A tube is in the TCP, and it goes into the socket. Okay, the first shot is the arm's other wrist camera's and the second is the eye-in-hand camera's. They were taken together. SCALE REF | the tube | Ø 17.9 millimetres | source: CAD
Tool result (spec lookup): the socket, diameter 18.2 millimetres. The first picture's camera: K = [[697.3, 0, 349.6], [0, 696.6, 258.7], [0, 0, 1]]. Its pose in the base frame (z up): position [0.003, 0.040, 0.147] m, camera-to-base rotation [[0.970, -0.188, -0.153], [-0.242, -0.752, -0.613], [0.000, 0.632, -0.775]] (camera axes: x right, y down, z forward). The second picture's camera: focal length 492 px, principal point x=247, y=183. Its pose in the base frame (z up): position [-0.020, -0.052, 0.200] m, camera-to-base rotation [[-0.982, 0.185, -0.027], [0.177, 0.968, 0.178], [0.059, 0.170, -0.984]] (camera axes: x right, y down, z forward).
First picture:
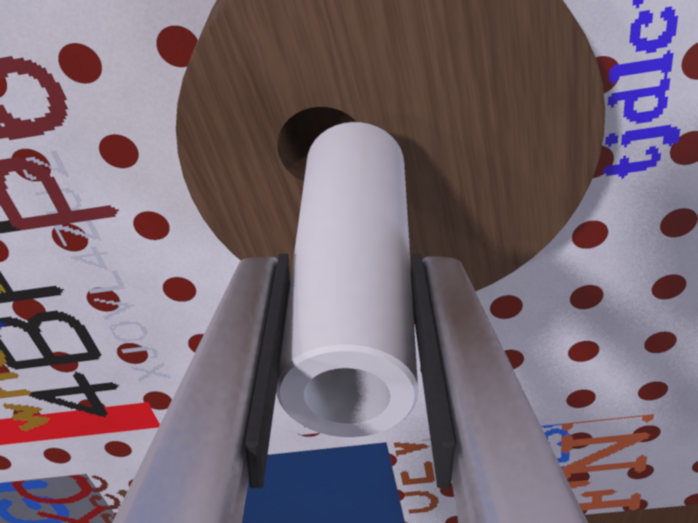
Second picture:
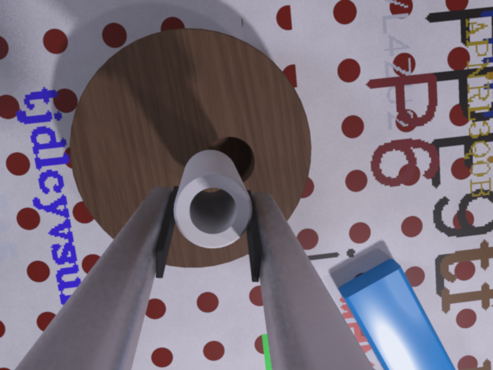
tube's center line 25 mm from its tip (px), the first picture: x=352, y=250
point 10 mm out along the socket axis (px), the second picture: x=230, y=165
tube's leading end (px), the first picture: x=355, y=165
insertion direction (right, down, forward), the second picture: [-0.06, -0.17, 0.98]
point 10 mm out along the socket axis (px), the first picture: x=320, y=174
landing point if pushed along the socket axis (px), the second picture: x=210, y=170
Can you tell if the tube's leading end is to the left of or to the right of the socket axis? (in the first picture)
right
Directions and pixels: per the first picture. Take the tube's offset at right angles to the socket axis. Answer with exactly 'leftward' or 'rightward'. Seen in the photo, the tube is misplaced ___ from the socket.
rightward
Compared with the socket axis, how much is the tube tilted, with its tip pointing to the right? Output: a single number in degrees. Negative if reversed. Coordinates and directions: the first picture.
1
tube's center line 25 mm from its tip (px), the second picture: x=211, y=189
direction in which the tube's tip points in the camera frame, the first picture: [0.03, -0.64, 0.77]
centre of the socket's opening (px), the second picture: x=229, y=161
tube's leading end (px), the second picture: x=210, y=176
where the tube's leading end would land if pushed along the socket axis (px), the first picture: x=355, y=131
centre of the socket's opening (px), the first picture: x=322, y=147
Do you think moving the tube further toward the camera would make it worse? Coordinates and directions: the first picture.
Yes
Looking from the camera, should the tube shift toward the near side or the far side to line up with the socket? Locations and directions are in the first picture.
Far side
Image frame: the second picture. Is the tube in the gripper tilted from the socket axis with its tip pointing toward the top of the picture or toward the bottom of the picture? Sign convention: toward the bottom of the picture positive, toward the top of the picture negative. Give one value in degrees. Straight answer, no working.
1
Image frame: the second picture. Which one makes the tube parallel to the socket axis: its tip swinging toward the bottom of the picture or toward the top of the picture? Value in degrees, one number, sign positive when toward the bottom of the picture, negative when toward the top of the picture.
-1
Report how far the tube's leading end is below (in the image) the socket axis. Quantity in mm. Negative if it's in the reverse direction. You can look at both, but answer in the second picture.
3.2
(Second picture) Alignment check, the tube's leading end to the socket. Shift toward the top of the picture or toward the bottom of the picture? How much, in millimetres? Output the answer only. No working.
3.2 mm up
